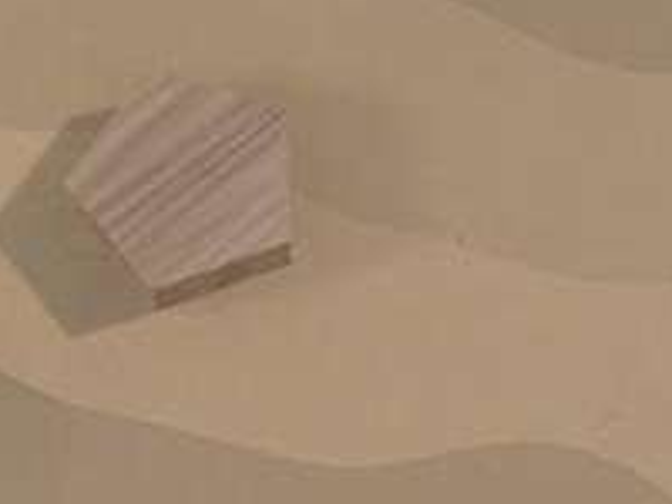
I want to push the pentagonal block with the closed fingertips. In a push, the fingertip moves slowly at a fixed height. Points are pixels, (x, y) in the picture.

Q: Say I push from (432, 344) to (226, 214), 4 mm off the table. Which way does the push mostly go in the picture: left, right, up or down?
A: left

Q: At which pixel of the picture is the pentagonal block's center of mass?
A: (189, 188)

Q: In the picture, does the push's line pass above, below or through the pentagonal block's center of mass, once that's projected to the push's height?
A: Through it

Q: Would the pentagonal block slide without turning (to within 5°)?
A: Yes
